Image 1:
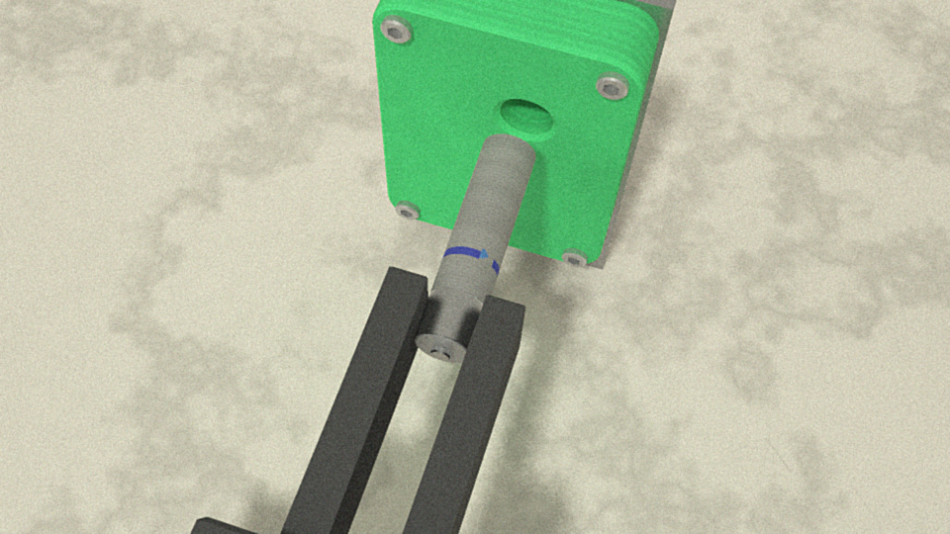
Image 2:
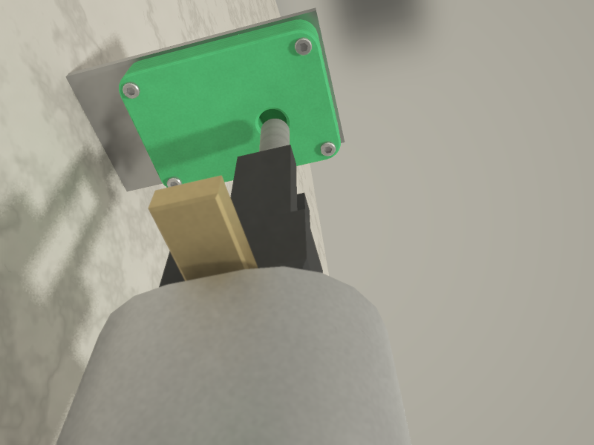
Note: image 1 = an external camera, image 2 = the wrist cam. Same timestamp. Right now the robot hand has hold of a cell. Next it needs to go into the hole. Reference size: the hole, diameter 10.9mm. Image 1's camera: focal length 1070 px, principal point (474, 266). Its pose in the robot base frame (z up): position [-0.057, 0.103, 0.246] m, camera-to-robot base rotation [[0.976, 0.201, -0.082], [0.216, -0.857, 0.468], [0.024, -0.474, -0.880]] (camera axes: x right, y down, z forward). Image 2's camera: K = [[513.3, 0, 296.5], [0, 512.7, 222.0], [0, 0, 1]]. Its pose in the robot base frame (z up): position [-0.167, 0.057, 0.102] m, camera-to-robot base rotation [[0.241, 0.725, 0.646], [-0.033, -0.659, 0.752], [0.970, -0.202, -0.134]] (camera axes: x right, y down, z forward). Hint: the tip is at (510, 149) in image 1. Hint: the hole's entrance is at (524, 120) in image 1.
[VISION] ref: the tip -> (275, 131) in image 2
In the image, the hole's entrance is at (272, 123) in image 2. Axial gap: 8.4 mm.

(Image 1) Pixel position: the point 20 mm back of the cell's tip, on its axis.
(480, 235)
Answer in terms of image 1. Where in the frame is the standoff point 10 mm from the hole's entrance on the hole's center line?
(510, 160)
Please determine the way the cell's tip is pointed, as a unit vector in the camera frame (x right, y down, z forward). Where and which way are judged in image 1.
[0.28, -0.84, 0.47]
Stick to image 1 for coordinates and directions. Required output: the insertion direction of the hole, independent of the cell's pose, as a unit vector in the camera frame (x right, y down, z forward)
[0.30, -0.84, 0.46]
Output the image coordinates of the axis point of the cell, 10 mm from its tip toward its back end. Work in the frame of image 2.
(274, 144)
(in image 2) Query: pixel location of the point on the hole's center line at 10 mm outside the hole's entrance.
(271, 135)
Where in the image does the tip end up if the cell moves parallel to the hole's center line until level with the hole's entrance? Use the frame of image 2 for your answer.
(275, 121)
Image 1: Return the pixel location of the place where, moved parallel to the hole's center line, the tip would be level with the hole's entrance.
(522, 115)
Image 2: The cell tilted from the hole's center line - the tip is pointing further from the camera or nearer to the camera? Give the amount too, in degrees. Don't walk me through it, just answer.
1° nearer
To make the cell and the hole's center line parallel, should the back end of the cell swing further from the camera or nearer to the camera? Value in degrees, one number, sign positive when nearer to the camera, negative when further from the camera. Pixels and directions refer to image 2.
+1
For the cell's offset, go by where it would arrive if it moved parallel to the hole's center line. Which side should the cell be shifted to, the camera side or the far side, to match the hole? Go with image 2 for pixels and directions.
The far side, 1 mm.
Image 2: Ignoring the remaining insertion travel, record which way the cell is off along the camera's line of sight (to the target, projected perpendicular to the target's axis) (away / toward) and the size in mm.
Toward, 1 mm
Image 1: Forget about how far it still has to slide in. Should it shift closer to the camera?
No
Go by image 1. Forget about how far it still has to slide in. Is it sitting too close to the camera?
Yes
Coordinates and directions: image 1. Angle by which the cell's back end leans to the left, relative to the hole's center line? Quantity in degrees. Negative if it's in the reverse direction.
-1
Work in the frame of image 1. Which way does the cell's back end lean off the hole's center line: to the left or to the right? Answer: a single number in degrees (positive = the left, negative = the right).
-1
